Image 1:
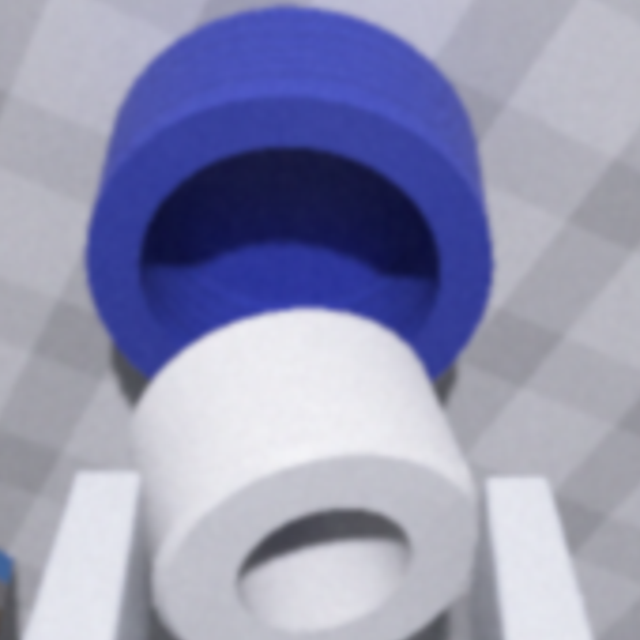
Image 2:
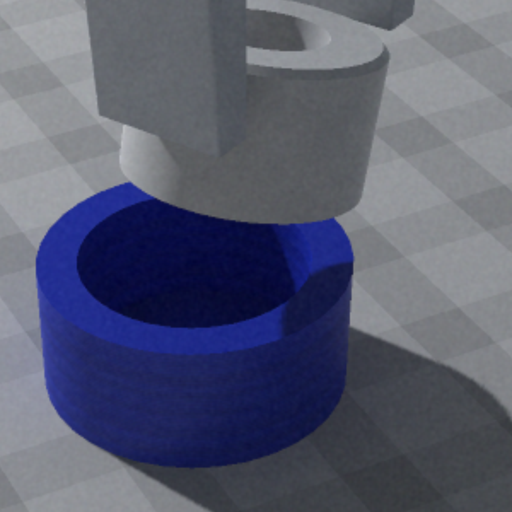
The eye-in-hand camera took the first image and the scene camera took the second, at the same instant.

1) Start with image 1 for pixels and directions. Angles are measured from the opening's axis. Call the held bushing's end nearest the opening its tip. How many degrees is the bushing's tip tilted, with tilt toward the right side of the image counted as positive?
-14°

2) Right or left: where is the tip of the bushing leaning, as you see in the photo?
left

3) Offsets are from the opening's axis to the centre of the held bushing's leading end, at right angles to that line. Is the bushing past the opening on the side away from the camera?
Yes

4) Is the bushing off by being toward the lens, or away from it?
Away from the lens, 8.6 mm.
